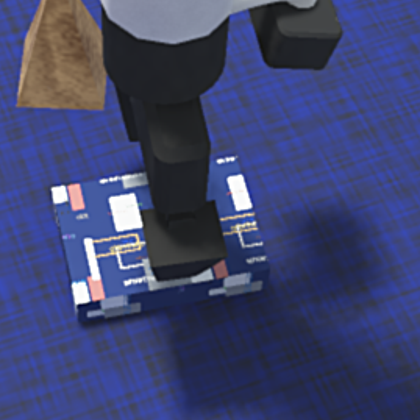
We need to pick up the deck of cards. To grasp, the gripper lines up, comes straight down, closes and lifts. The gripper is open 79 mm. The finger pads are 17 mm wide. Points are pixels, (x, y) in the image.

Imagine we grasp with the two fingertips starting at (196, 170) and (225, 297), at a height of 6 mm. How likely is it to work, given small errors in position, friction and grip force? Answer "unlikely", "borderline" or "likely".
likely
